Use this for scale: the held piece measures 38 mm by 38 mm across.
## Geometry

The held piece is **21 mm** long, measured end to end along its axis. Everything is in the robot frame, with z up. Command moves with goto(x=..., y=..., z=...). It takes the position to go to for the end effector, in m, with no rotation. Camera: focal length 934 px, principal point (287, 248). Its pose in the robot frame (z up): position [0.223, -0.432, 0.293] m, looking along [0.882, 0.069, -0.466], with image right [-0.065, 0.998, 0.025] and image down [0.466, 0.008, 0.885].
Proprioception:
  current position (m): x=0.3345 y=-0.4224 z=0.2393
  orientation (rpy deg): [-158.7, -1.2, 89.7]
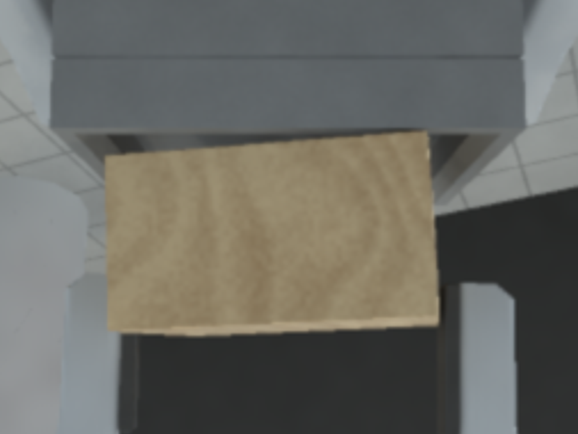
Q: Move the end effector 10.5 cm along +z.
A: goto(x=0.3345, y=-0.4224, z=0.3443)
